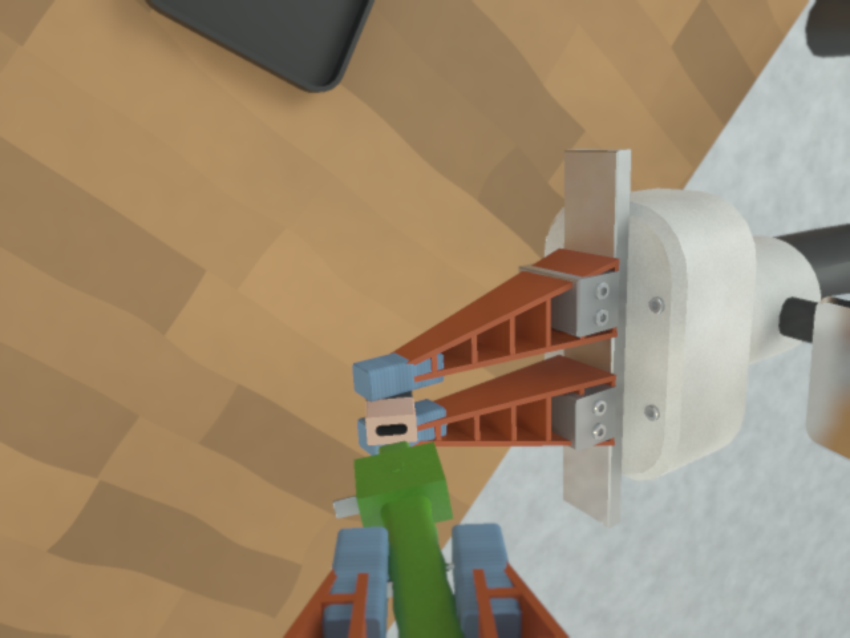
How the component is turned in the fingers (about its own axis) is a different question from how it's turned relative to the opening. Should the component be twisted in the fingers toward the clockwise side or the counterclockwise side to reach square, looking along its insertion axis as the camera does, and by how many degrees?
the clockwise side, 9 degrees

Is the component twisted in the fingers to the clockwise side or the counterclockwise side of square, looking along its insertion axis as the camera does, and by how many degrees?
the counterclockwise side, 9 degrees

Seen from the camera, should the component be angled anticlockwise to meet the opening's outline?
No

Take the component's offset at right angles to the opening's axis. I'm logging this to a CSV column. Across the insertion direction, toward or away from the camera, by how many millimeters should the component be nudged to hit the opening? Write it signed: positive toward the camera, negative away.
-2

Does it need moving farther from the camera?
Yes.

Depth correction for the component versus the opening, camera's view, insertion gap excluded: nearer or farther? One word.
farther

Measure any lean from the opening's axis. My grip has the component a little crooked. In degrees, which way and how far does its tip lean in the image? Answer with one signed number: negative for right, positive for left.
3°
